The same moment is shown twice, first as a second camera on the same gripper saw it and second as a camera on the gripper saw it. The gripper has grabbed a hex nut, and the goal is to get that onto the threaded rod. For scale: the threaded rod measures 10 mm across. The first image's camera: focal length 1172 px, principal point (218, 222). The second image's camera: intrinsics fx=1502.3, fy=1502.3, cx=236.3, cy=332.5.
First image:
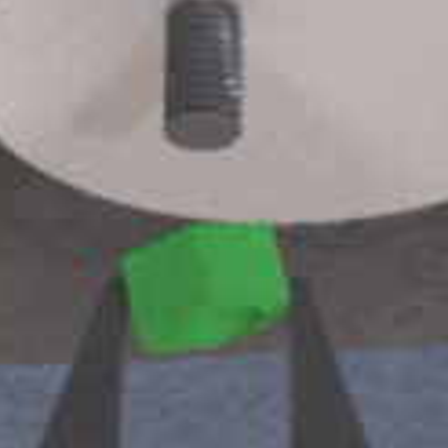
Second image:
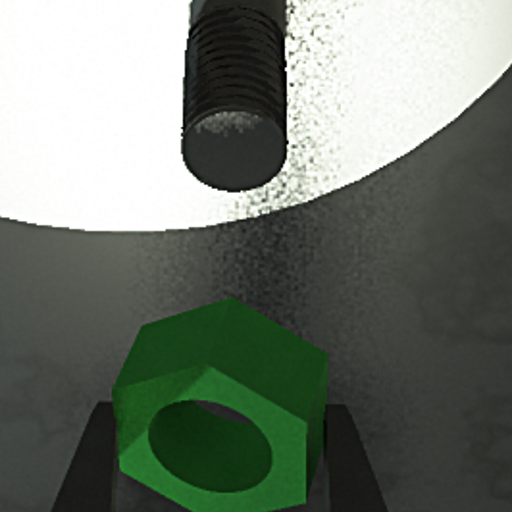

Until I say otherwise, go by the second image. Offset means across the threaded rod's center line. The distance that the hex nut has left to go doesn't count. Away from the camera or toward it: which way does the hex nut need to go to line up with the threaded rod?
toward
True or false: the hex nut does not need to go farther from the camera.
True
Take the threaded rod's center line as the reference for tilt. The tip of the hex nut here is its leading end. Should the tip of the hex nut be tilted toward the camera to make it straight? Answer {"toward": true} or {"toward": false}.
{"toward": true}
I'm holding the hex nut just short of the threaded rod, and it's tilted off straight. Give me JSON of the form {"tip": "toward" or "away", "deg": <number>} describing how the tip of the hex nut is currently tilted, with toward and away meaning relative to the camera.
{"tip": "away", "deg": 2}
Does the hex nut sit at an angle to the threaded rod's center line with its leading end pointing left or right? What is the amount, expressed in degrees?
14° right
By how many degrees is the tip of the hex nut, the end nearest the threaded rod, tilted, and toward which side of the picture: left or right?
14° to the right
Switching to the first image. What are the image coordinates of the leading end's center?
(196, 251)
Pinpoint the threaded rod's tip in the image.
(202, 135)
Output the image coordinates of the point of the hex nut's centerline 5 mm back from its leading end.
(207, 294)
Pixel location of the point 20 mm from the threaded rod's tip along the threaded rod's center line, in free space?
(200, 289)
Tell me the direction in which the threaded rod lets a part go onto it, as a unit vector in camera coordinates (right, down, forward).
[0.01, -0.92, 0.39]
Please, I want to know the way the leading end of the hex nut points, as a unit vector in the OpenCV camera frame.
[-0.24, -0.91, 0.34]
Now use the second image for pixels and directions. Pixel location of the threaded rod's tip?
(234, 152)
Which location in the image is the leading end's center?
(236, 377)
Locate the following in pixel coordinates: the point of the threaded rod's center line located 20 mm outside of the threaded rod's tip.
(232, 304)
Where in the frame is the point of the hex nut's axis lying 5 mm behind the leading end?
(220, 417)
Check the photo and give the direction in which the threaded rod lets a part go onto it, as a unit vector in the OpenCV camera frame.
[0.01, -0.70, 0.72]
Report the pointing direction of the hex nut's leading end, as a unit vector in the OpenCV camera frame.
[0.25, -0.64, 0.72]
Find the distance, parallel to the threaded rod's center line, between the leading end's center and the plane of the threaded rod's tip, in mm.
19.1 mm
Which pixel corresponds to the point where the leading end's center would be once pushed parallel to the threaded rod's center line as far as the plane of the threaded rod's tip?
(237, 232)
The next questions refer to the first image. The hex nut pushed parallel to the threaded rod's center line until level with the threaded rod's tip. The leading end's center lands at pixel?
(198, 97)
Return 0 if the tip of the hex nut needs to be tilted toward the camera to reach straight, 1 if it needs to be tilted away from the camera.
1
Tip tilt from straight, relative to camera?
2° toward the camera.
